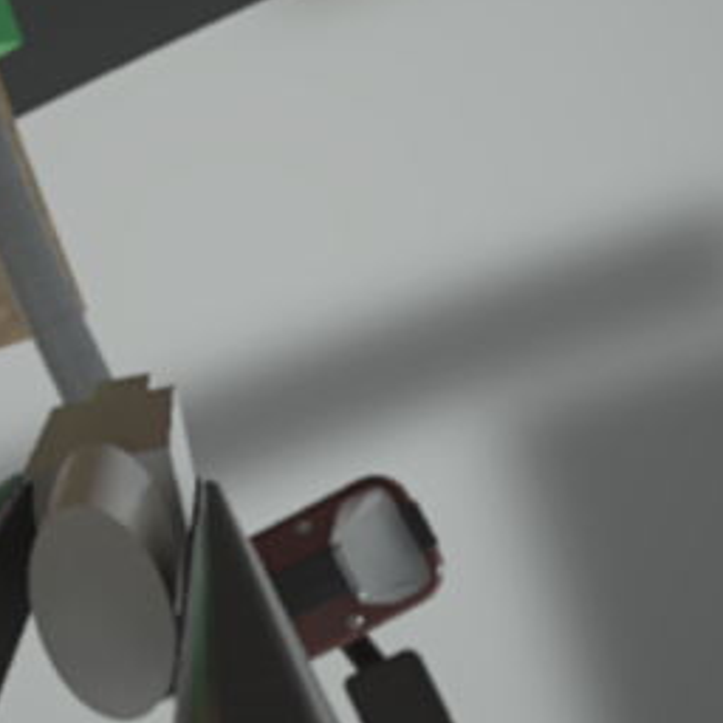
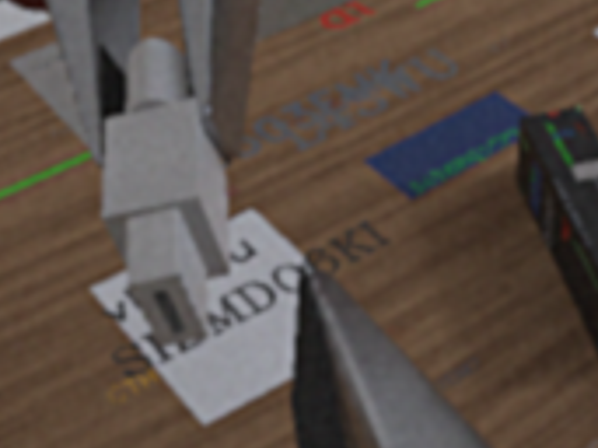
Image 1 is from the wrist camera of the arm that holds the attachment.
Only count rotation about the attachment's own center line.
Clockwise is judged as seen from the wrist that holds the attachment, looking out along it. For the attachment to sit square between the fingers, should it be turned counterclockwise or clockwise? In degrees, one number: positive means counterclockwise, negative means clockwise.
-11.7

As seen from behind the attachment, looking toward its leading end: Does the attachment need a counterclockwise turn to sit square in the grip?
no

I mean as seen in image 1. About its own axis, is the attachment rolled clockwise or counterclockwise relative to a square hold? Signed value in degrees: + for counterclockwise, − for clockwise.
11.7

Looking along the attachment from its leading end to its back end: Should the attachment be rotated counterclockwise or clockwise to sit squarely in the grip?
counterclockwise
